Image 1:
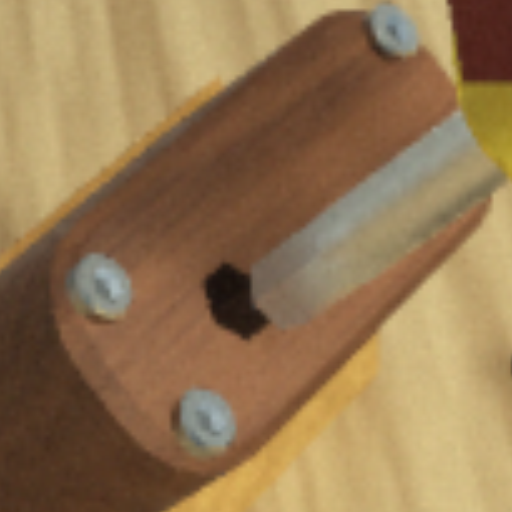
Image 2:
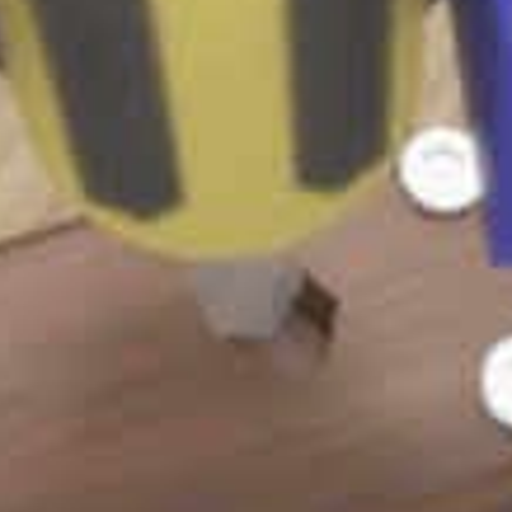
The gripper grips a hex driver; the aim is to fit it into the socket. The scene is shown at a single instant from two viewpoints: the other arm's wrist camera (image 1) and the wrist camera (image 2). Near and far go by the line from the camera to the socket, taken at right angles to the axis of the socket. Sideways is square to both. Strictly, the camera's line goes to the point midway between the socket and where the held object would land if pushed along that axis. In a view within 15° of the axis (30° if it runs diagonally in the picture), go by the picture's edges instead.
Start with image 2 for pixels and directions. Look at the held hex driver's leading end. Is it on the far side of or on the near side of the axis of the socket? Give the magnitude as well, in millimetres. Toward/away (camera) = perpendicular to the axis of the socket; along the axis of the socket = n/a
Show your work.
Image 2: tip at (245, 286), socket at (283, 319)
Image 1: tip at (276, 297), socket at (236, 301)
Let g be the gap along the axis, d the offset away from image 2's camera, and s the offset to the right in image 2
s ≈ -2.4 mm
In image 2 it looks 1.9 mm out along the axis: 0.33 g + 0.94 d + 0.02 s = 1.9
In image 1 it looks 3.1 mm out along the axis: 0.72 g - 0.14 d - 0.68 s = 3.1
Solving: g = 2.3 mm, d = 1.3 mm
Answer: 1.3 mm to the far side
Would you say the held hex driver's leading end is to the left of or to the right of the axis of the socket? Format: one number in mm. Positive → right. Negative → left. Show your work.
Tip at (245, 286), socket at (283, 319)
Gap along the axis ≈ 2.3 mm
Pushed straight in, it lands at (245, 299)
Its miss has a component of 37.5 px left
Scale that way ≈ 15.66 px/mm
Offset = 37.5 / 15.66 = 2.4 mm
Answer: -2.4
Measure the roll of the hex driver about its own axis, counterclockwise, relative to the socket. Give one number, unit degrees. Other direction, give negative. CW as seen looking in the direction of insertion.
-17
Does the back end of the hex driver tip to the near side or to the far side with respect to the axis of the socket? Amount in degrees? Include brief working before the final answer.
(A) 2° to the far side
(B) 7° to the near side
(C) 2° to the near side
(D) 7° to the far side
Tip at (245, 286)
30 mm back along its center line: (223, 99)
If it were straight, that would be at (240, 79)
The difference has a component of 20.2 px to the near side
At about 17.85 px/mm, that's 20.2 / 17.85 = 1.1 mm
Its back end leans asin(1.1 / 30) = 2° that way, so its tip points to the far side
Answer: C
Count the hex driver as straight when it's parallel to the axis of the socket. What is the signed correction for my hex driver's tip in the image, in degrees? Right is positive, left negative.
-2°
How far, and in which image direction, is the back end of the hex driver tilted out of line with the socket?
2° to the left
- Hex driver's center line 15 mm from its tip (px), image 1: (384, 218)
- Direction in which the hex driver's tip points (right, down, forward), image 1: [-0.62, 0.50, 0.60]
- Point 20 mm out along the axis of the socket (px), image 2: (284, 193)
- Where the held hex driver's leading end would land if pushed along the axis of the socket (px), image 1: (260, 308)
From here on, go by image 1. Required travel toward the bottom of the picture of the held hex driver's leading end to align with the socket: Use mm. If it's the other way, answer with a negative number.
-1.6
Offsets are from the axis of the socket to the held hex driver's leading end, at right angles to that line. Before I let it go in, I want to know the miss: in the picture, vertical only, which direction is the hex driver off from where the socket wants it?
Down
